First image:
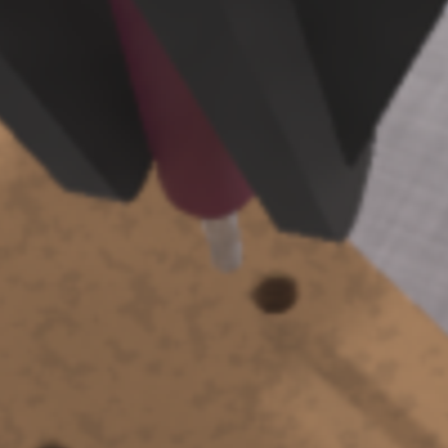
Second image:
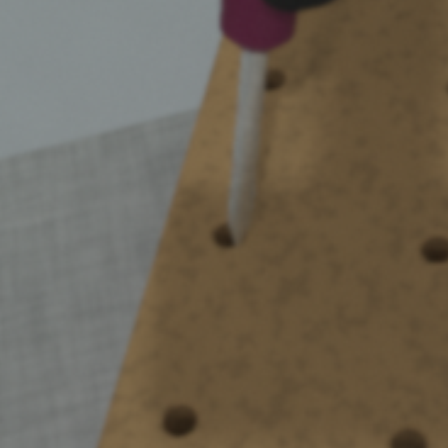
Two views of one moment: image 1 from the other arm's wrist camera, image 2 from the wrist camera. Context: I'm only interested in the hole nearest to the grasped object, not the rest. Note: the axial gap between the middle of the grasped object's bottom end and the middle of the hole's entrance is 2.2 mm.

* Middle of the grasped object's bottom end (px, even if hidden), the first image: (229, 268)
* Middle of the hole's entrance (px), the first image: (275, 293)
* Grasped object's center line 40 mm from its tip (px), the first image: (202, 124)
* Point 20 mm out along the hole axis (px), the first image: (262, 157)
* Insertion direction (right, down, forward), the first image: [0.09, 0.48, 0.87]
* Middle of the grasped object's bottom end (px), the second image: (237, 246)
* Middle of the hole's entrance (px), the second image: (229, 232)
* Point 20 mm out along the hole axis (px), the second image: (195, 121)
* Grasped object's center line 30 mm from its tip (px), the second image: (257, 24)
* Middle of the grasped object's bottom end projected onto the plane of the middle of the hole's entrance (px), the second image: (240, 257)
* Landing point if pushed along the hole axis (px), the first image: (231, 282)
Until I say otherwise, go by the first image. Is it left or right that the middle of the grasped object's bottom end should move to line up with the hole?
Right
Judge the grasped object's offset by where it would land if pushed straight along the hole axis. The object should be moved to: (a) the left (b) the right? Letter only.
b
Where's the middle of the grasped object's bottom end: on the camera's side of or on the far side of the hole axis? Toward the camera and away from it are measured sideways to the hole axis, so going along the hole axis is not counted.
Far side
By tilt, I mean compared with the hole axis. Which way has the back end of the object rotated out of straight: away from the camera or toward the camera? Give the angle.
Toward the camera, 18°
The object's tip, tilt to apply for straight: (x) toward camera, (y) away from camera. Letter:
x
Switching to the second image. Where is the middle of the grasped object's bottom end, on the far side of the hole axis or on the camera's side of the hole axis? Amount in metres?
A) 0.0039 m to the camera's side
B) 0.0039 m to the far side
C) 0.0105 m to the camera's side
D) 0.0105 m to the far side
A
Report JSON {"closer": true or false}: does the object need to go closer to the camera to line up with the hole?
{"closer": false}
